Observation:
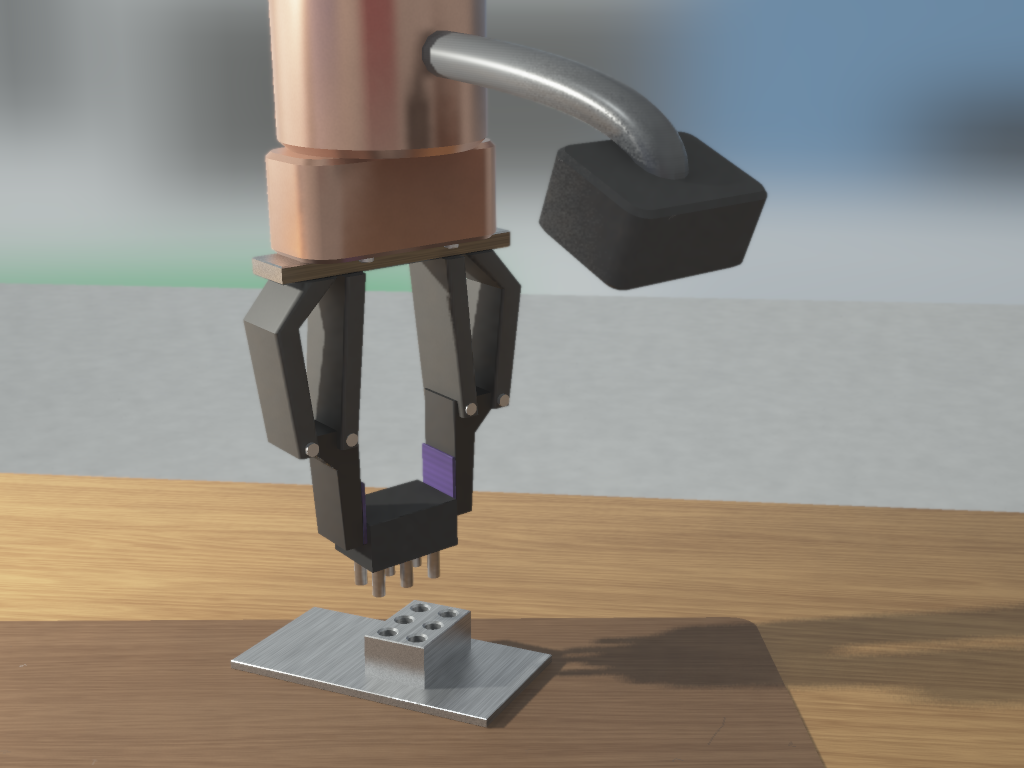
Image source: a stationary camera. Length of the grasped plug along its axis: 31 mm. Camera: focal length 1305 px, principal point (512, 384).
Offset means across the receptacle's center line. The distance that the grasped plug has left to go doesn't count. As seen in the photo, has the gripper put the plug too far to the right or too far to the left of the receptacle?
It has put it too far to the left.

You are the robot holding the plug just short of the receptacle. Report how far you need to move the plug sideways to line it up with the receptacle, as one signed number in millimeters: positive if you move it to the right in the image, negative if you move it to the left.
+7.3 mm

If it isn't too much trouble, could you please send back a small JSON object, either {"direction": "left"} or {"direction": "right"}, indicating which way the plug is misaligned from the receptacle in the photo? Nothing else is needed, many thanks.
{"direction": "left"}

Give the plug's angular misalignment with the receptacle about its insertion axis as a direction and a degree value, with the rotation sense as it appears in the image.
clockwise 26.4 deg

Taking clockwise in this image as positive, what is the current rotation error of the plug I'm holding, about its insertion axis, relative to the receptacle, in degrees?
+26.4°

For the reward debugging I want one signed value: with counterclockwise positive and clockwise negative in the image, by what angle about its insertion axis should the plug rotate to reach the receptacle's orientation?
26.4°

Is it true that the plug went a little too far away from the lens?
Yes

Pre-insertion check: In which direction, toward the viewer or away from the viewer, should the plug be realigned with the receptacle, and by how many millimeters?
Toward the viewer, 4.1 mm

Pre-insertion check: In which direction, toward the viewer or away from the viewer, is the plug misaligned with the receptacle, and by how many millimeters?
Away from the viewer, 4.1 mm

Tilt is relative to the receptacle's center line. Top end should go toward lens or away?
away

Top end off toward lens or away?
toward

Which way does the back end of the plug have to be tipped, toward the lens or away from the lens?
Away from the lens
